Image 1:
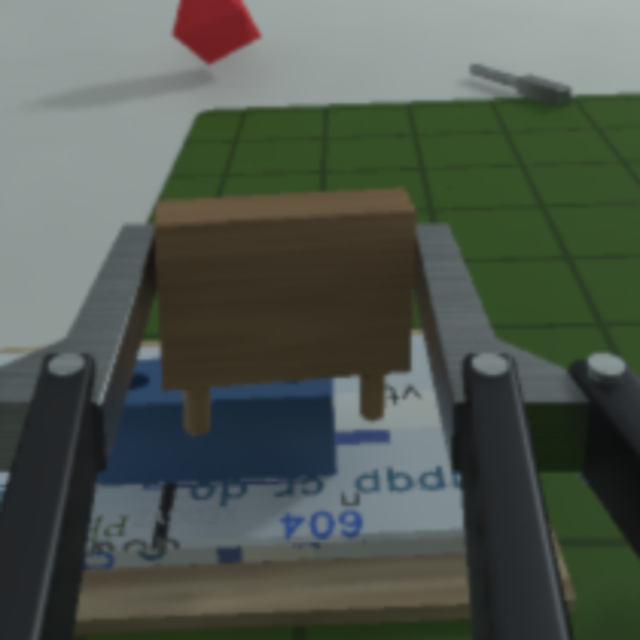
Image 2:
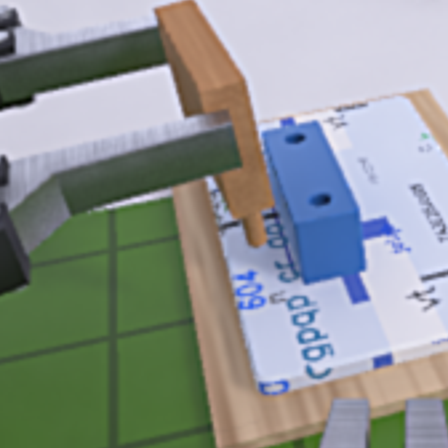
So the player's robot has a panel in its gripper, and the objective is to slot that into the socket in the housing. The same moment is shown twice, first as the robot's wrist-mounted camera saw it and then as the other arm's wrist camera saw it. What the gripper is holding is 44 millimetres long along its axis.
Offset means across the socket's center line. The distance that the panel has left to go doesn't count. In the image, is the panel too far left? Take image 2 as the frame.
Yes

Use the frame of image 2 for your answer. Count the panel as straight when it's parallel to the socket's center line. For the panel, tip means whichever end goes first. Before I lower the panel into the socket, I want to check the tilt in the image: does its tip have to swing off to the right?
No

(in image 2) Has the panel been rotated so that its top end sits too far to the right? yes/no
no

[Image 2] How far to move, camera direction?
17 mm away from the camera.

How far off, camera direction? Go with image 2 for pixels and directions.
17 mm too close to the camera.

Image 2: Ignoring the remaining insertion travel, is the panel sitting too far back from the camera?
No.

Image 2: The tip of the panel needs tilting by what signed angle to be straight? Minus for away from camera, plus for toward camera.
+3°

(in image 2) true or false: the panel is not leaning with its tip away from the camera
false

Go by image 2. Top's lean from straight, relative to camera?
3° toward the camera.

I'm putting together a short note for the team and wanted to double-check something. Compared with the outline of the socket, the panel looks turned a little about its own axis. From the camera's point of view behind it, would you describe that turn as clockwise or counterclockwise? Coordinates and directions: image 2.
Counterclockwise

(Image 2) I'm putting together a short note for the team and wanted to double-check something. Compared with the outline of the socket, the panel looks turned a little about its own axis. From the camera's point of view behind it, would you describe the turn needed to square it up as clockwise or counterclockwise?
Clockwise

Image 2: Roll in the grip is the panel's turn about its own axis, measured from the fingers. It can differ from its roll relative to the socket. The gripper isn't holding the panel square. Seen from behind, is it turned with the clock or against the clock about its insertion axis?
It's turned against the clock.
